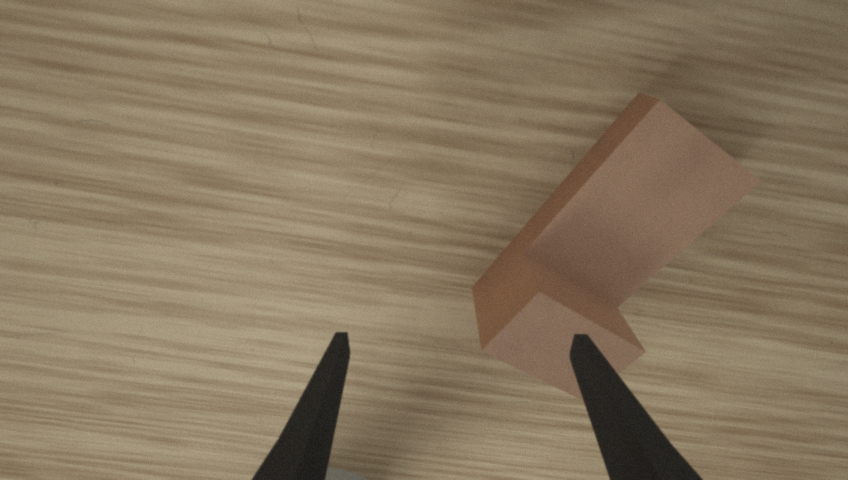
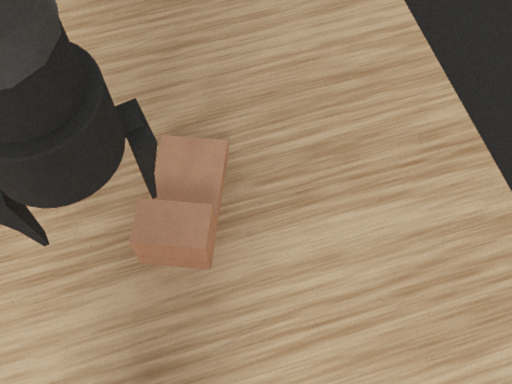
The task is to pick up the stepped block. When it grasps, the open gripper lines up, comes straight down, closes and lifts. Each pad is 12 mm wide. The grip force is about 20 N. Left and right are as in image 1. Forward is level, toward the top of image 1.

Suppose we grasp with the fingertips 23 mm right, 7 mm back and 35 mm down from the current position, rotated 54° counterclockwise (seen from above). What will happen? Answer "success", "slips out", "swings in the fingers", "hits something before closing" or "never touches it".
success
